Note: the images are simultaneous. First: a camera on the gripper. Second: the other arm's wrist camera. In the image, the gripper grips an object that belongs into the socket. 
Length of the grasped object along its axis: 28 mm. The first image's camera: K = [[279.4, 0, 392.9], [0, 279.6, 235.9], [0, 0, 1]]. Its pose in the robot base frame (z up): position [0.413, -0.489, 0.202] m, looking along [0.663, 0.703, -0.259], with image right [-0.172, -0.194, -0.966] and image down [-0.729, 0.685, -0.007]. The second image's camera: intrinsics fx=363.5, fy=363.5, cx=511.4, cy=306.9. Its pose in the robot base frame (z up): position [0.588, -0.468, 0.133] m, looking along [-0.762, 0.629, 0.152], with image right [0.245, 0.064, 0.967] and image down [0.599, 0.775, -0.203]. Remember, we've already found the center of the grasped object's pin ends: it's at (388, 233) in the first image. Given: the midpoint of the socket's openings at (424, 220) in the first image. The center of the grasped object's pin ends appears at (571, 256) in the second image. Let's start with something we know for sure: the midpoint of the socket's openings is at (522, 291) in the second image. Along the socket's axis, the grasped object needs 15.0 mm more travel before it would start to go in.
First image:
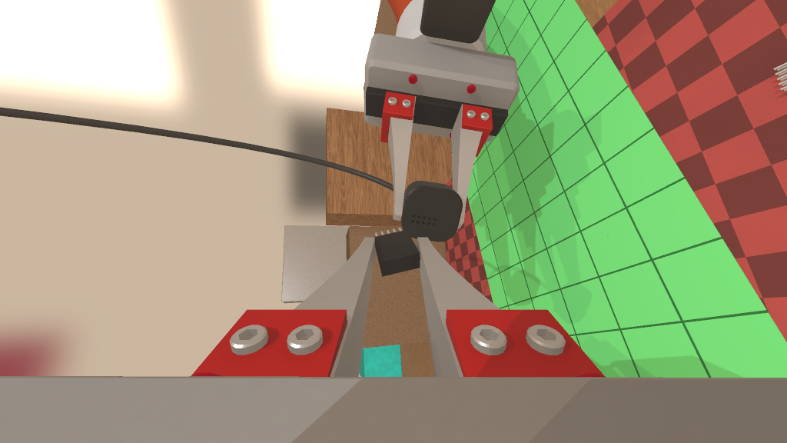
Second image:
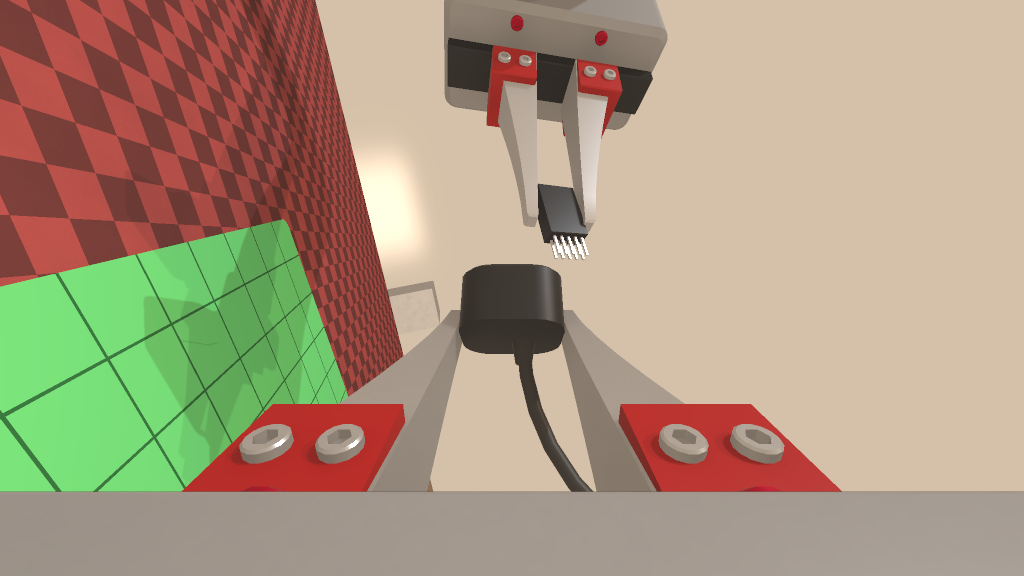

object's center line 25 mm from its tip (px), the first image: (398, 260)
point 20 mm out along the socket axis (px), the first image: (428, 234)
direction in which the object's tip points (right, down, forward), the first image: [-0.16, -0.37, 0.91]
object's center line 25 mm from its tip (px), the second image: (554, 198)
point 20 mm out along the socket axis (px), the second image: (521, 236)
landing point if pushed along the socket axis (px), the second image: (575, 297)
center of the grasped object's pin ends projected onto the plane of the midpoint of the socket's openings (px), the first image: (389, 223)

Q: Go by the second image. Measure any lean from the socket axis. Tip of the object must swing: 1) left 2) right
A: 1

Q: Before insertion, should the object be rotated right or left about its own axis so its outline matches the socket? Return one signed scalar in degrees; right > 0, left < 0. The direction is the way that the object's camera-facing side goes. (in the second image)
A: -19

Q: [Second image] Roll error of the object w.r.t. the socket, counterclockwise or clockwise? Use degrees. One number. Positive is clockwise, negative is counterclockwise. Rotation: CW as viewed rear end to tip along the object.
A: -19

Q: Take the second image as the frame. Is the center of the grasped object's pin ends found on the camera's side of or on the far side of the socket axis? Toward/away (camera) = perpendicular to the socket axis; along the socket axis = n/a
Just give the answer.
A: far side

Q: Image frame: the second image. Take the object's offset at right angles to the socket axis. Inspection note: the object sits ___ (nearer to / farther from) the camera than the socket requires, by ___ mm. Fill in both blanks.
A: Farther from, 5.6 mm

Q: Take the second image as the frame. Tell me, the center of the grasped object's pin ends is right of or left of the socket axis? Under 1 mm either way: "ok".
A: right

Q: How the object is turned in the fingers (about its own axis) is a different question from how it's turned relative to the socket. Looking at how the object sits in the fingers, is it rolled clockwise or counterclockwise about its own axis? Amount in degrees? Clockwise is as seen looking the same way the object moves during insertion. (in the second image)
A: counterclockwise, 10°
